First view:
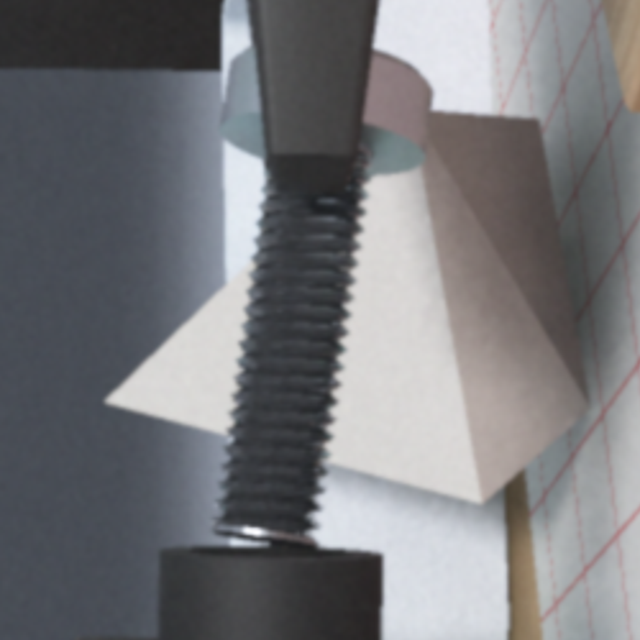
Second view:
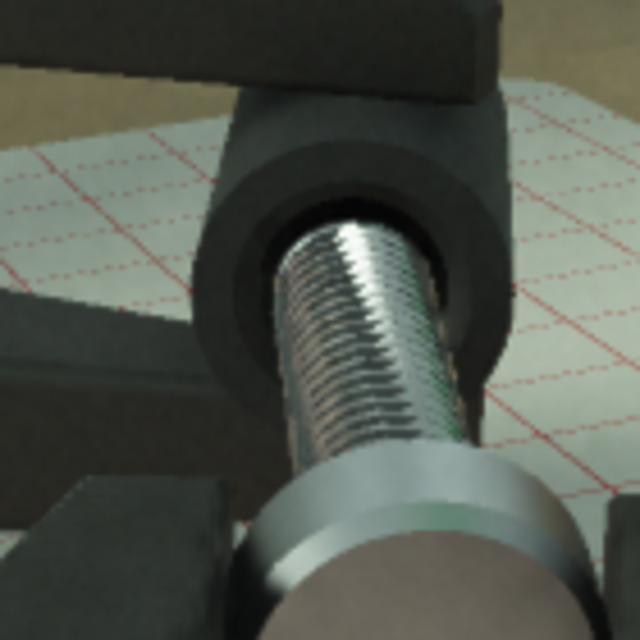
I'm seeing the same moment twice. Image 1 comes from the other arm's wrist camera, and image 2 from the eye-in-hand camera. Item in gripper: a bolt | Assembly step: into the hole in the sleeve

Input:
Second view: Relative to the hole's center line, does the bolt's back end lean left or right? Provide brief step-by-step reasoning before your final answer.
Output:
Tip at [352, 290]
30 mm back along its center line: [411, 615]
If it were straight, that would be at [325, 530]
The difference has a component of 95.6 px right
At about 24.99 px/mm, that's 95.6 / 24.99 = 3.8 mm
Its back end leans asin(3.8 / 30) = 7° that way, so its tip points left
Answer: Right
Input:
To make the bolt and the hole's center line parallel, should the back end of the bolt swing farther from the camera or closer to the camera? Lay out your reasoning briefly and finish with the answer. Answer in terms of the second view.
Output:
If it were straight, the bolt would be seen about 19° from end-on
It's seen about 26° from end-on
Its back end leans 26 - 19 = 7° farther from the camera, so its tip points closer to the camera
Answer: Closer
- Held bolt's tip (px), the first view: [264, 541]
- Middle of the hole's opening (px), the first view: [271, 552]
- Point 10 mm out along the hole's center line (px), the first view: [274, 411]
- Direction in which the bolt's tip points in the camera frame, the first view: [-0.14, 0.98, -0.13]
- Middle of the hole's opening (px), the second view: [352, 296]
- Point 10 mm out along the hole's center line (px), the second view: [344, 365]
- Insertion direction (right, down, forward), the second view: [0.01, -0.27, 0.96]
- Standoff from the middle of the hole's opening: 0.8 mm
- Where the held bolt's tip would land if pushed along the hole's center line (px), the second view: [352, 285]
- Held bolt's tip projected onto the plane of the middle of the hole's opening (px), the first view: [264, 551]
